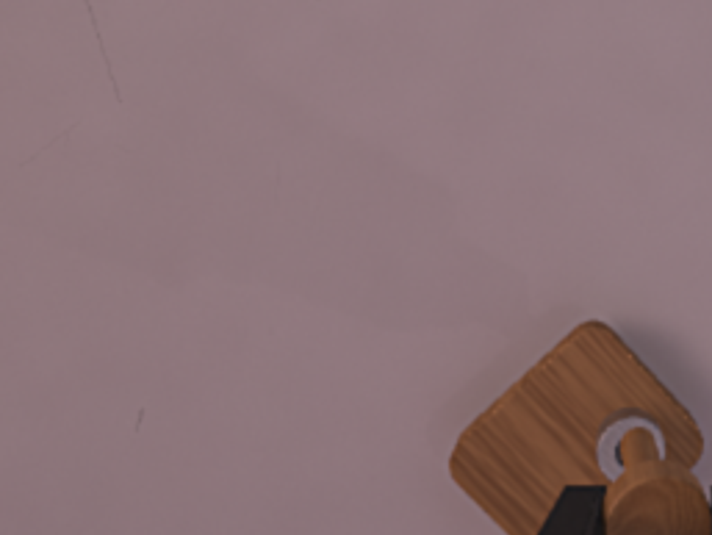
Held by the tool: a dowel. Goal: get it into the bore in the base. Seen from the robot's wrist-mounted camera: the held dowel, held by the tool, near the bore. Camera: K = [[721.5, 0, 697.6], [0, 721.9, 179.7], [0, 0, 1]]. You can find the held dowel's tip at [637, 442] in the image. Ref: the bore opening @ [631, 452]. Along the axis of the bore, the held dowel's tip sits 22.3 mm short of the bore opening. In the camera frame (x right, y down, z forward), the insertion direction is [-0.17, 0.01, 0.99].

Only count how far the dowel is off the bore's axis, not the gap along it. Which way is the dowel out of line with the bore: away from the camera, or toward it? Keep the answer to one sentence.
It is out of line toward the camera.
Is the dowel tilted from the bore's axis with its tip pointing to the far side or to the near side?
Near side
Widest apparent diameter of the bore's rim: 34 px
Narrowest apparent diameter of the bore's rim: 32 px
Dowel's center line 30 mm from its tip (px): [652, 504]
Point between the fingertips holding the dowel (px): [658, 515]
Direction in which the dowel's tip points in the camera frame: [-0.18, -0.04, 0.98]
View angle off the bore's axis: 21°
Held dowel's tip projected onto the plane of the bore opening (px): [629, 413]
